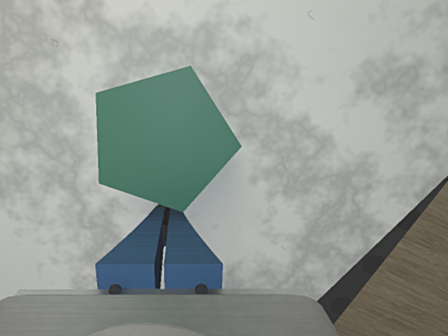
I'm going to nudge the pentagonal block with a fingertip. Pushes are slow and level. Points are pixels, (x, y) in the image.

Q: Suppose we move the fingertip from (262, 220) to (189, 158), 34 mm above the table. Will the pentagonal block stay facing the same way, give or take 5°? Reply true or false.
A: true
